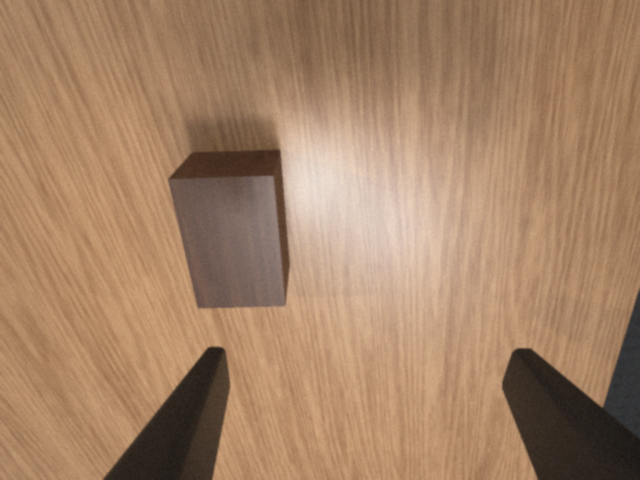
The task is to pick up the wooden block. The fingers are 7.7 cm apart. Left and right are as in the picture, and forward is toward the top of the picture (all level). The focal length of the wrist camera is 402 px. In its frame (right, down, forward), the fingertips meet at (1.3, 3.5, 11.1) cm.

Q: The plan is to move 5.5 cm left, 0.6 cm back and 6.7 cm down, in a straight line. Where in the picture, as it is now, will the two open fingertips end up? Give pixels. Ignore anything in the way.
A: (130, 258) and (311, 259)

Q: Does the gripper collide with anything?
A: No.

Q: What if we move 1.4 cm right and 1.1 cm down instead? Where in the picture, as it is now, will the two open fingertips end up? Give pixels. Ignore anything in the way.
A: (283, 338) and (539, 339)

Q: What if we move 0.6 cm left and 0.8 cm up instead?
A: (200, 391) and (498, 392)
